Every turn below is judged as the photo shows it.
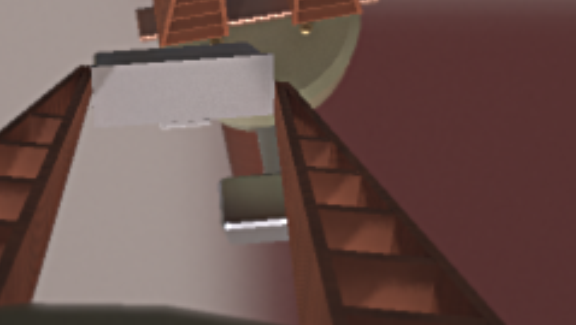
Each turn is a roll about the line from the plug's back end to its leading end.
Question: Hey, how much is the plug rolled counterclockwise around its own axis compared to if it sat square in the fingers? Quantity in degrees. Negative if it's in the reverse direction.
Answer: 8
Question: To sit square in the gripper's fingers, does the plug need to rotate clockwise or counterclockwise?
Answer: clockwise
